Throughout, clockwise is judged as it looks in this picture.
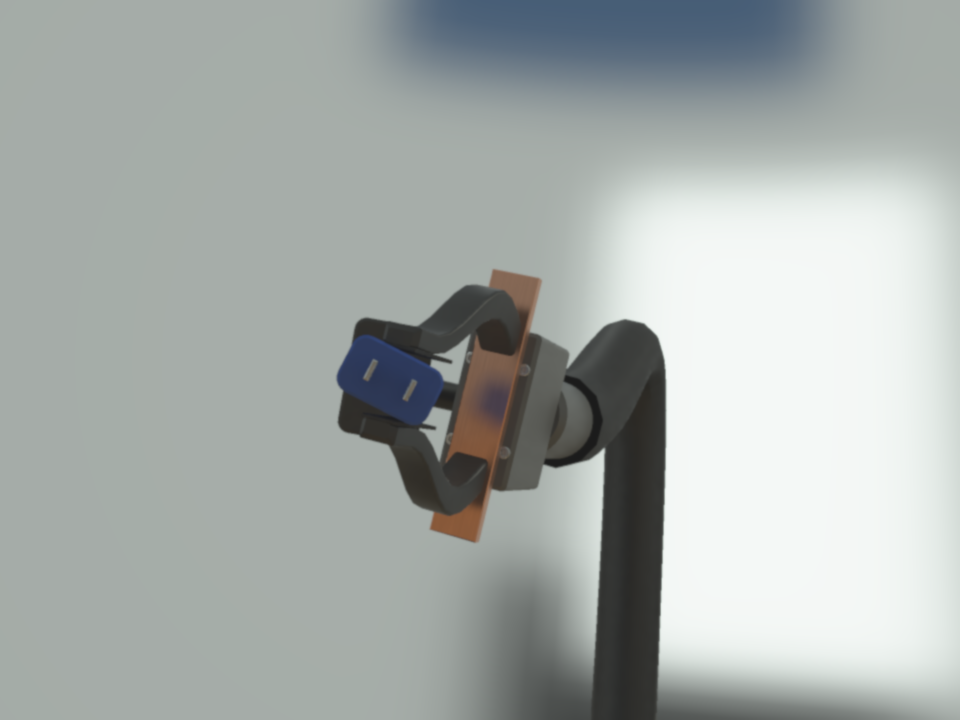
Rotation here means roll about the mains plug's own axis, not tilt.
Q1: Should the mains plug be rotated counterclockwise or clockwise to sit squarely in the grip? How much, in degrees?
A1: 14° counterclockwise
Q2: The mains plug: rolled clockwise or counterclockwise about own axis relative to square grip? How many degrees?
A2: 14° clockwise
